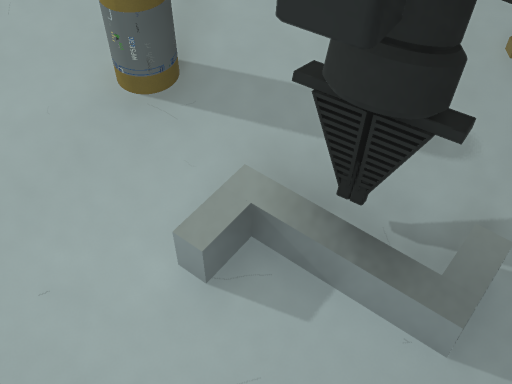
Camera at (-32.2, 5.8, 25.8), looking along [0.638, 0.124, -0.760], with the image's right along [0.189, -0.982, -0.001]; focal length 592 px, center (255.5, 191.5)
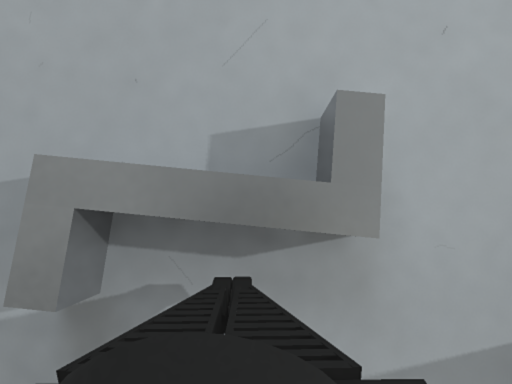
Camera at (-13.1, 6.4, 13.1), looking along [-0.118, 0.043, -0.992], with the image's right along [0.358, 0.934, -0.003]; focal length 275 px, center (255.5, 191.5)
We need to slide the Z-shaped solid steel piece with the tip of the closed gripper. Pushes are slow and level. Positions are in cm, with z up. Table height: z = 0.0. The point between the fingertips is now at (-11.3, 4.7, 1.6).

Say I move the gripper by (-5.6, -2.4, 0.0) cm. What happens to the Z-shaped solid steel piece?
It slides, and turns clockwise by about 10° (seen from above).

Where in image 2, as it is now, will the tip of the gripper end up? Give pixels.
(134, 180)

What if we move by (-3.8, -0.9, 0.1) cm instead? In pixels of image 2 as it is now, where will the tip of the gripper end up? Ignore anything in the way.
(181, 204)

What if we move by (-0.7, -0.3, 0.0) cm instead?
(219, 271)
